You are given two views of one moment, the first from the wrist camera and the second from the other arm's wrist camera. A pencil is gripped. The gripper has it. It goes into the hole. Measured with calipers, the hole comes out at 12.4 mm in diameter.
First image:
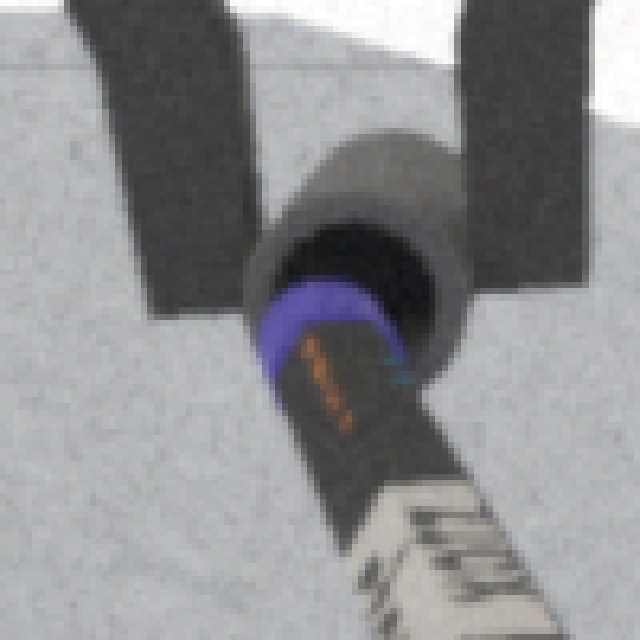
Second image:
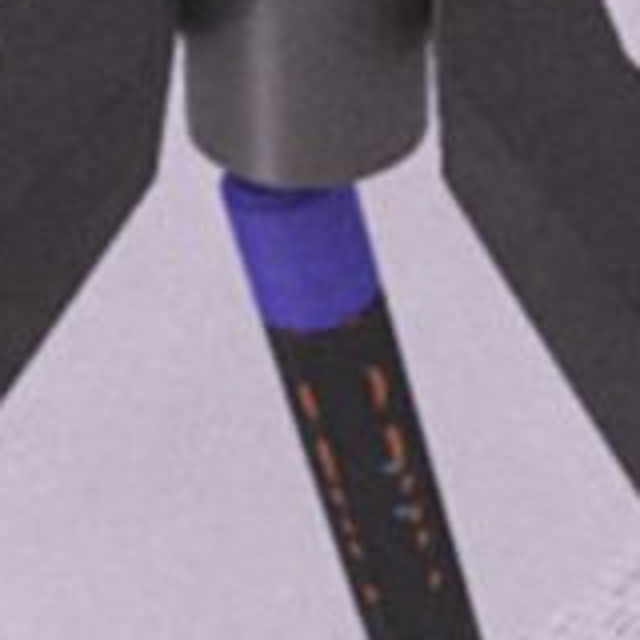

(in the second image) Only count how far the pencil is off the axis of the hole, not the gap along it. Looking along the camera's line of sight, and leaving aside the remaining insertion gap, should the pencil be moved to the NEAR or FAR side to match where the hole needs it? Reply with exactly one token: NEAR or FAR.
NEAR
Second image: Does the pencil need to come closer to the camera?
Yes.
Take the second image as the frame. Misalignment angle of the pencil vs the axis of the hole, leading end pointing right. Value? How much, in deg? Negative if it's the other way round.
-12
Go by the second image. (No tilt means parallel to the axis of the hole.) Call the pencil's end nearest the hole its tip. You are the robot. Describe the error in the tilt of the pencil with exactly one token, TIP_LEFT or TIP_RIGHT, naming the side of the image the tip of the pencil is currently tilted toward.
TIP_LEFT
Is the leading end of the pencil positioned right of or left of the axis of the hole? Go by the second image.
Left
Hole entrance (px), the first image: (353, 304)
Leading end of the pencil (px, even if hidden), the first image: (322, 343)
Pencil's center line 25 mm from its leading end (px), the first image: (360, 418)
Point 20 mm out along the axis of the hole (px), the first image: (324, 361)
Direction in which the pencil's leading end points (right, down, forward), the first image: [-0.20, -0.11, 0.97]
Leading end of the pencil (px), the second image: (280, 163)
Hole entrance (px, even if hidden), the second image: (307, 123)
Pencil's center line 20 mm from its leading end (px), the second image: (341, 367)
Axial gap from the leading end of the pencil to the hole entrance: 0.5 cm
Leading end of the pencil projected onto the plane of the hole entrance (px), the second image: (279, 109)
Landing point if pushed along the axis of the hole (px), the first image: (329, 330)
